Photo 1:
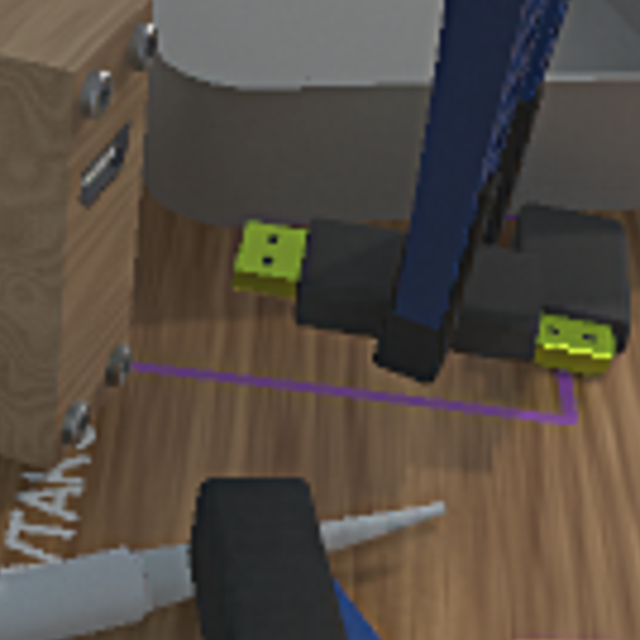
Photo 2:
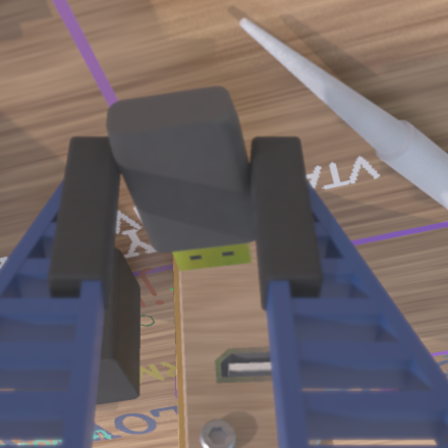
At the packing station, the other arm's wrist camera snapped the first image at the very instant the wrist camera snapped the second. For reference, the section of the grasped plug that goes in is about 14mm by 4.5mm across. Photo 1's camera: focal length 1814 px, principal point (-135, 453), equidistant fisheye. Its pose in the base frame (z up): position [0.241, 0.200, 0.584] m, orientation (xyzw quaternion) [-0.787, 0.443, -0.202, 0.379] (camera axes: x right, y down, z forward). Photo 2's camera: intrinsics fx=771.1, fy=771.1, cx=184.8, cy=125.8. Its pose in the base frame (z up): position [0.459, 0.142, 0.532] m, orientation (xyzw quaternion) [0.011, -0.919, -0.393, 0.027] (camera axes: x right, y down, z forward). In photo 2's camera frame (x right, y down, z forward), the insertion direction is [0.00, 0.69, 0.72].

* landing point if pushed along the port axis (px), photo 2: (212, 305)
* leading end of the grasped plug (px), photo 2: (215, 257)
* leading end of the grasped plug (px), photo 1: (238, 258)
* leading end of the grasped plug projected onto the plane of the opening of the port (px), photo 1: (122, 225)
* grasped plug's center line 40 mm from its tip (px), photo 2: (170, 119)
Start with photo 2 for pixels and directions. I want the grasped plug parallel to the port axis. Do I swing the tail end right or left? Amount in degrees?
right, 12°
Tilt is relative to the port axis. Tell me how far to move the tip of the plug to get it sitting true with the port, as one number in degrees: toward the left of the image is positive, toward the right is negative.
12°
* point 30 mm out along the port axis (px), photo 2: (269, 282)
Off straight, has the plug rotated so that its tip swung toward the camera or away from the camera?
Away from the camera
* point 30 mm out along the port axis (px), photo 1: (315, 226)
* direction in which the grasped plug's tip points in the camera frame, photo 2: [0.20, 0.67, 0.72]
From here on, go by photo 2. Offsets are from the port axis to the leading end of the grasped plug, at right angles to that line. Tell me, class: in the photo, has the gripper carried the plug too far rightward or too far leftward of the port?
It has carried it too far leftward.
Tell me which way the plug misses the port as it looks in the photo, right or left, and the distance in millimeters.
Left, 10.2 millimeters
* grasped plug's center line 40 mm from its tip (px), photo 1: (521, 306)
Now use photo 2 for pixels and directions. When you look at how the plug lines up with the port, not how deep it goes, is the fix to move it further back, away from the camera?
No
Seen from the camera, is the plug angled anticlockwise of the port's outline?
No
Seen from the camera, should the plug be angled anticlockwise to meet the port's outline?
Yes
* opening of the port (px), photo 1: (105, 168)
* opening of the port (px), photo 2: (257, 364)
